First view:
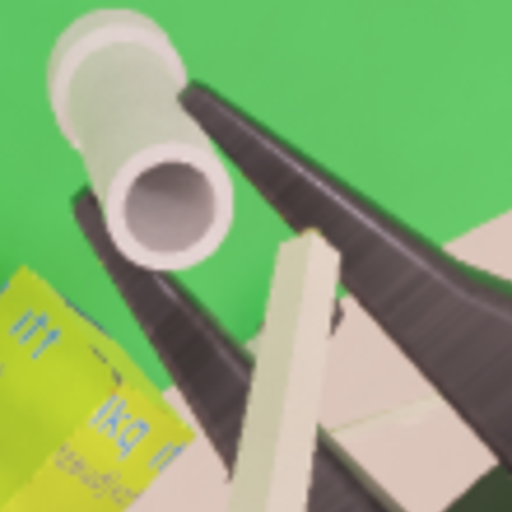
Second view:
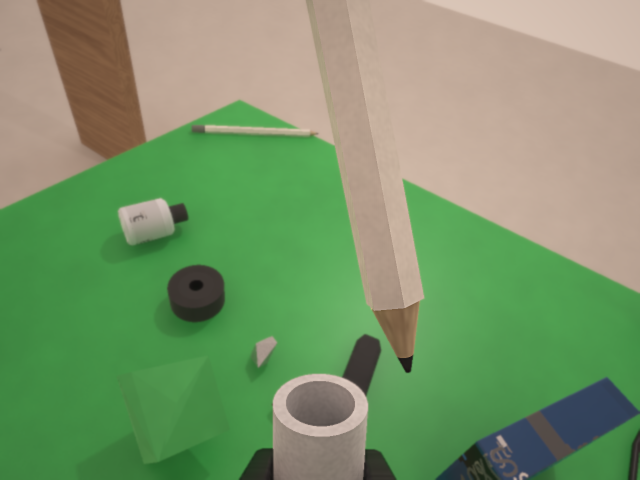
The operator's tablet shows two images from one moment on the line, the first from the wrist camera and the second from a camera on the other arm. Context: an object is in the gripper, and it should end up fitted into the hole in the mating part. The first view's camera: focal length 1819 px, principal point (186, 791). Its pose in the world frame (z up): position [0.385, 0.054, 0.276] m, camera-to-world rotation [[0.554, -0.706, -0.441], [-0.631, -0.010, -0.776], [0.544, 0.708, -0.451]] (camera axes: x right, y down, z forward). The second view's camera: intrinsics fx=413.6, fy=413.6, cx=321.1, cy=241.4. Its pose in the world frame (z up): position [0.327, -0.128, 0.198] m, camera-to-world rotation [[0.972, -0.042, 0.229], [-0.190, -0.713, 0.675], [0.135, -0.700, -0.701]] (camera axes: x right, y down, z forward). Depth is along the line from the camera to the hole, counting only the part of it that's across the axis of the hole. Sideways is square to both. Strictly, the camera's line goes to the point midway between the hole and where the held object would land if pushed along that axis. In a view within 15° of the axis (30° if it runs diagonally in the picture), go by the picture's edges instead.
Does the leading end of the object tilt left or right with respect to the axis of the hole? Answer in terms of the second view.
Right

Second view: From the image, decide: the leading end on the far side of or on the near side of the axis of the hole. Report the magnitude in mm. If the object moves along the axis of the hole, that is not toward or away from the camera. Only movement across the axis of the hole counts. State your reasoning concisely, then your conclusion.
The second view: leading end at (408, 371), hole at (320, 401)
The first view: leading end at (312, 229), hole at (170, 207)
Let g be the gap along the axis, d the offset away from the second view's camera, and s the offset to the right in the second view
s ≈ 11.8 mm
In the second view it looks 3.9 mm out along the axis: 0.79 g + 0.61 d - 0.07 s = 3.9
In the first view it looks 8.5 mm out along the axis: 0.39 g - 0.9 d - 0.2 s = 8.5
Solving: g = 11.5 mm, d = -7.1 mm
=> 7.1 mm to the near side

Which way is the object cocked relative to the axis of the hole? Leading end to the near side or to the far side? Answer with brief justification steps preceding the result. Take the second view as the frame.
If it were straight, the object would be seen about 57° from end-on
It's seen about 65° from end-on
Its tail end leans 65 - 57 = 8° to the far side, so its leading end points to the near side
=> Near side
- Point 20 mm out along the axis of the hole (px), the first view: (201, 278)
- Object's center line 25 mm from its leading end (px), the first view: (295, 333)
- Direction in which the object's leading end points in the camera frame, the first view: [0.12, -0.64, 0.76]
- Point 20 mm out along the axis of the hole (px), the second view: (324, 280)
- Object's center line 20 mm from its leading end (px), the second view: (378, 215)
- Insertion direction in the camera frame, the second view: [-0.03, 0.96, 0.29]
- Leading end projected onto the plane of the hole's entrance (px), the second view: (400, 445)
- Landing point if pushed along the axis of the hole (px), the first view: (290, 191)
